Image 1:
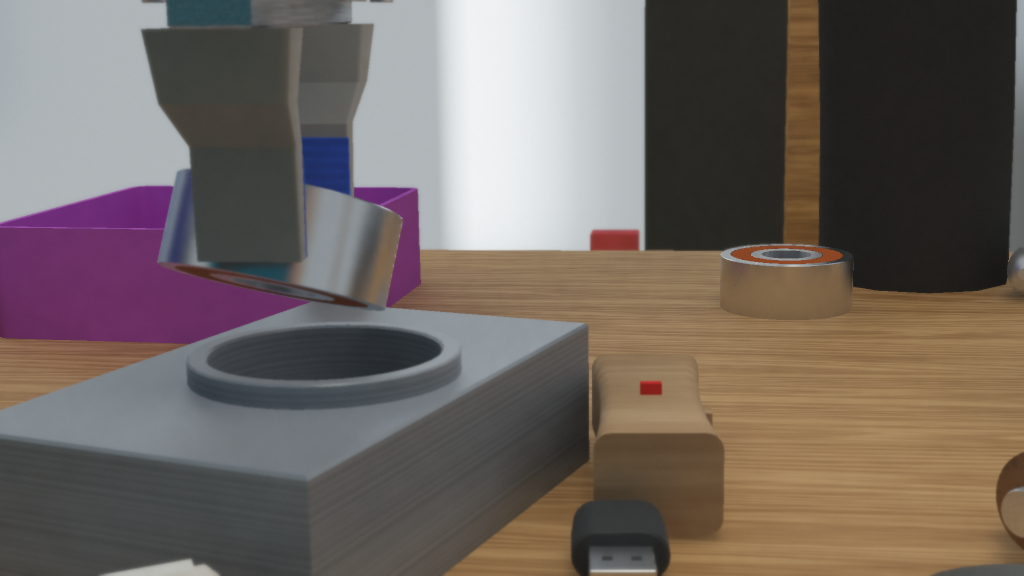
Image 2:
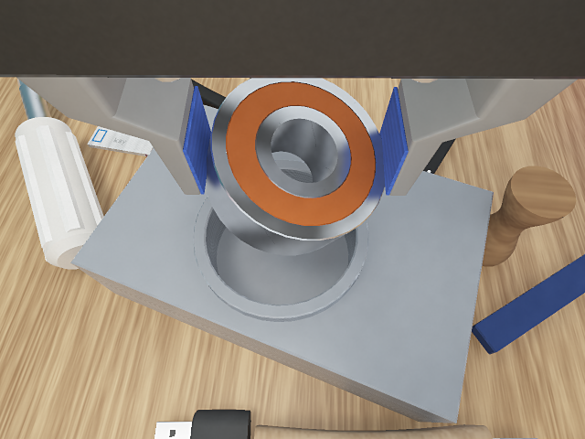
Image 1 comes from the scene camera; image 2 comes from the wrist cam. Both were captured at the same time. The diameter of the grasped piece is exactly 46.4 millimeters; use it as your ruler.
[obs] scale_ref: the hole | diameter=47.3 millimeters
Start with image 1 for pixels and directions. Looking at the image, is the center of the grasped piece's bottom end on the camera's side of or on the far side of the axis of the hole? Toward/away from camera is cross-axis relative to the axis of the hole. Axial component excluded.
far side
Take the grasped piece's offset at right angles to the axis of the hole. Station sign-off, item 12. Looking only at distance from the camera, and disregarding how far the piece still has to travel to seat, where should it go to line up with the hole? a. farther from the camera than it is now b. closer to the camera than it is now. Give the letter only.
b
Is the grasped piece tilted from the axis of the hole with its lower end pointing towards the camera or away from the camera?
towards
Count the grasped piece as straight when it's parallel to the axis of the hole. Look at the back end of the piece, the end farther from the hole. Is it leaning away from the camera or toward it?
Away
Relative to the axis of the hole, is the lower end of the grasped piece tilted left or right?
left
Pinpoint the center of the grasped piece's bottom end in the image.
[272, 287]
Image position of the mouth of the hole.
[325, 350]
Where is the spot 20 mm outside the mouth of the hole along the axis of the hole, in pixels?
[321, 253]
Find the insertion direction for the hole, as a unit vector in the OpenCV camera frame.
[0.02, 0.98, 0.19]
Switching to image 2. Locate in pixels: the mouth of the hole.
[280, 229]
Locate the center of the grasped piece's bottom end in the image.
[284, 178]
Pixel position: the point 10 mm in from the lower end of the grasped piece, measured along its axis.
[294, 164]
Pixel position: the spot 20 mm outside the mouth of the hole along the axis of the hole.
[278, 195]
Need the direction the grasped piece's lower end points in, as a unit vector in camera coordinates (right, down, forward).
[-0.29, 0.28, 0.92]
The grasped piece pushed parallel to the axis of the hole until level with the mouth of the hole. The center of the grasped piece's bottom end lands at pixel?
[285, 200]
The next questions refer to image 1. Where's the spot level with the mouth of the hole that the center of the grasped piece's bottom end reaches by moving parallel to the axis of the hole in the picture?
[275, 348]
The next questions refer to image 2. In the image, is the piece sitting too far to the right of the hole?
Yes
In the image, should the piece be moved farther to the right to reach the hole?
No
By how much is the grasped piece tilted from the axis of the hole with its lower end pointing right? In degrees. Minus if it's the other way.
-16.2
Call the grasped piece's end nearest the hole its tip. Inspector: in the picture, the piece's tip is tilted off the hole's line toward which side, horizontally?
Left
